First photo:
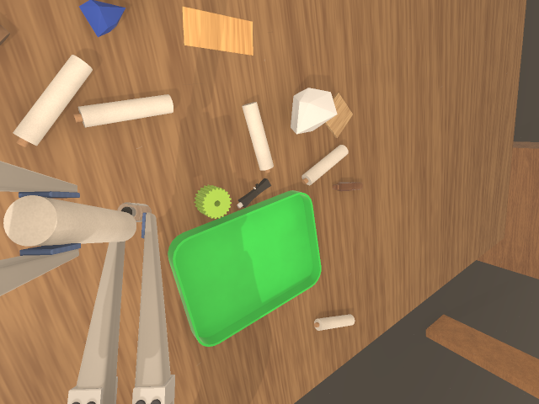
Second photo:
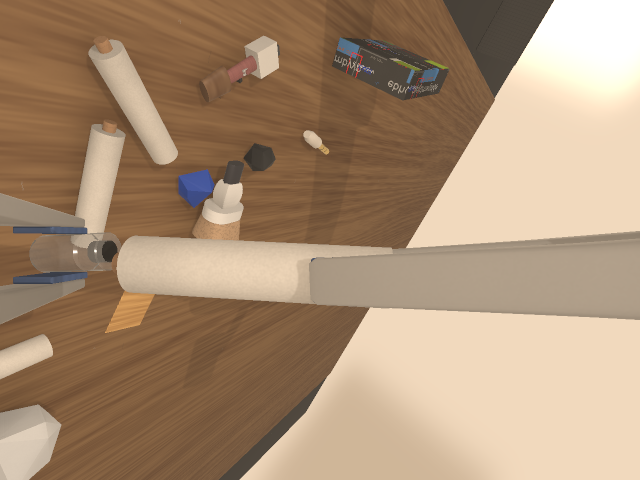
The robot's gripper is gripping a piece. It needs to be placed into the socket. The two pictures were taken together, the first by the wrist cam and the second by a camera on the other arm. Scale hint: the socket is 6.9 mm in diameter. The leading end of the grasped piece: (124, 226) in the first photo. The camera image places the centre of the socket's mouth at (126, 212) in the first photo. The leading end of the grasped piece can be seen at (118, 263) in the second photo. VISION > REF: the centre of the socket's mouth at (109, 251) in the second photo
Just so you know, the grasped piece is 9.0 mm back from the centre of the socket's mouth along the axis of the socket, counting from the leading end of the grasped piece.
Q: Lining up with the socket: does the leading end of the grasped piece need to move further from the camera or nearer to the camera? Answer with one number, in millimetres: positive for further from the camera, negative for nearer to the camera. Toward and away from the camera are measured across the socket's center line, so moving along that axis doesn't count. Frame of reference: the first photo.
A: +3.4

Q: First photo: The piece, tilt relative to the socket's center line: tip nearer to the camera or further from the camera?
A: further

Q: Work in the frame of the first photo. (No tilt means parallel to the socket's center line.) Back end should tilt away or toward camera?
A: away

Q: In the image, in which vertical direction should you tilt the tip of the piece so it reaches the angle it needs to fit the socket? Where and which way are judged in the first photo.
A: Up

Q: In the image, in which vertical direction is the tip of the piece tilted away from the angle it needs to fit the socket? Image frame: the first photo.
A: Down
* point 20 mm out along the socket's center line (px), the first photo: (108, 211)
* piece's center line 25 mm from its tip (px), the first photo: (104, 225)
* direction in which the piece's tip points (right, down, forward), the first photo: [-0.07, 0.11, 0.99]
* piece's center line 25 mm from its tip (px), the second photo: (203, 267)
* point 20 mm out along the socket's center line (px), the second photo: (169, 248)
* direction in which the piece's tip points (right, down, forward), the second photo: [-0.99, -0.05, 0.09]
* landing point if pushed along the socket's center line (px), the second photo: (90, 264)
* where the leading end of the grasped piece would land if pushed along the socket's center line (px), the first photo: (132, 226)
